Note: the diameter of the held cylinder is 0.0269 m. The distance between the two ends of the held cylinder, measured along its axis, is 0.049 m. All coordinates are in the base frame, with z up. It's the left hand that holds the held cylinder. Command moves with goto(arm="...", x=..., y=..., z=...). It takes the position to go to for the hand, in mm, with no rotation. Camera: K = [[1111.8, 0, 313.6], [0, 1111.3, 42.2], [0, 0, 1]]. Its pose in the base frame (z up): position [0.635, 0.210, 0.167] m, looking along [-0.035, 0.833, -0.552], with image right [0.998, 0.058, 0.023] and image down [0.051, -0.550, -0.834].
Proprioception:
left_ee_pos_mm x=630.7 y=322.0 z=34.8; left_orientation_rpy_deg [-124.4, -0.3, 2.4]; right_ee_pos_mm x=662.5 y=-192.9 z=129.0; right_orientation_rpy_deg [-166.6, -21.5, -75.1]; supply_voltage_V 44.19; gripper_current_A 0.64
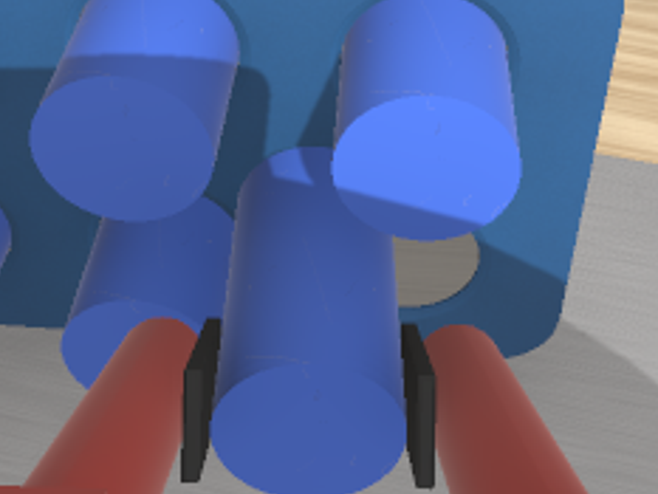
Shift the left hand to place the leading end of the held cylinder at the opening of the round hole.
goto(arm="left", x=647.7, y=325.8, z=20.0)
